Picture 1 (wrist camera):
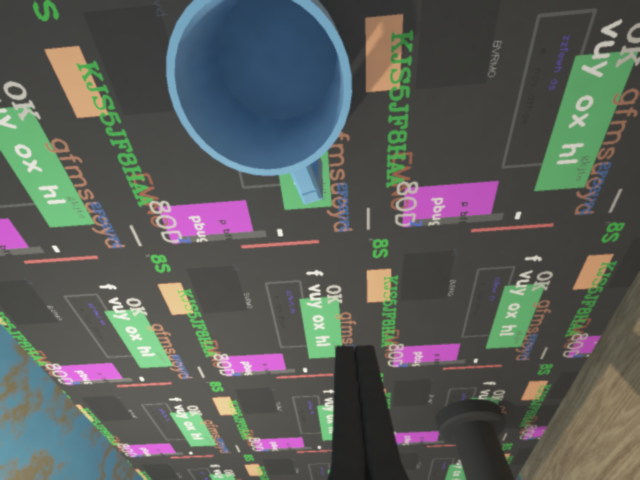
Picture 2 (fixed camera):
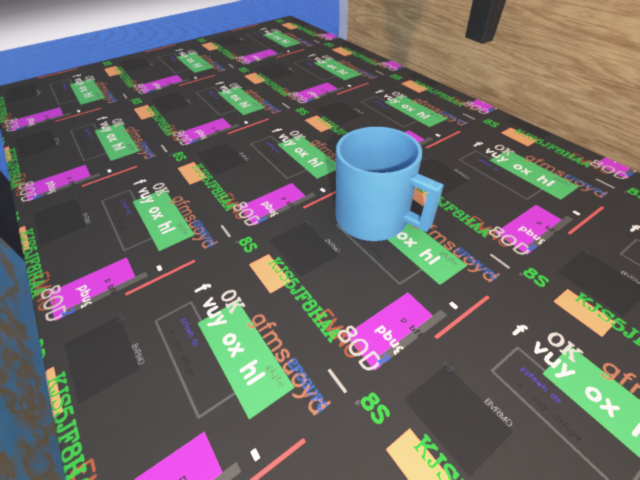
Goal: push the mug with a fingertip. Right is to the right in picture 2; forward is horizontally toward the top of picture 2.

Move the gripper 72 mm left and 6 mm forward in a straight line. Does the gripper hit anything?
No.
